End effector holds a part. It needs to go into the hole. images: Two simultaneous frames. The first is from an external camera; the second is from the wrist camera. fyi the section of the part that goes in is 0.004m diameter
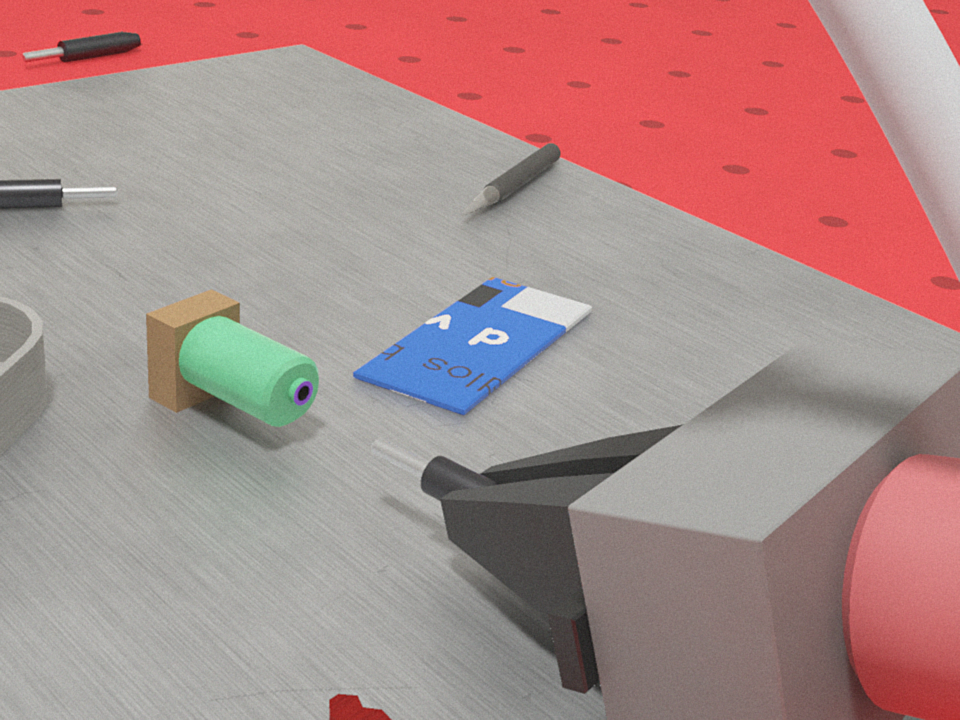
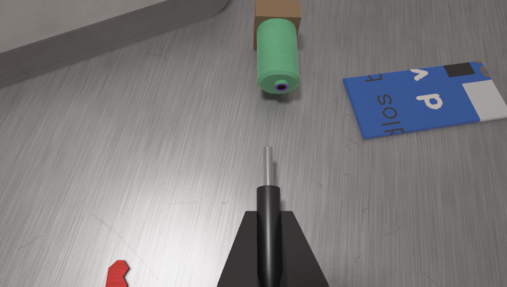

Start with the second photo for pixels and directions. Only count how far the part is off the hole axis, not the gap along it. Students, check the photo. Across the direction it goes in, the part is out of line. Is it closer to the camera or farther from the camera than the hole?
Closer

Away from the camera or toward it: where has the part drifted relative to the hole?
Toward it

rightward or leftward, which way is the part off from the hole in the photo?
leftward

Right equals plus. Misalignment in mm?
-6.9 mm
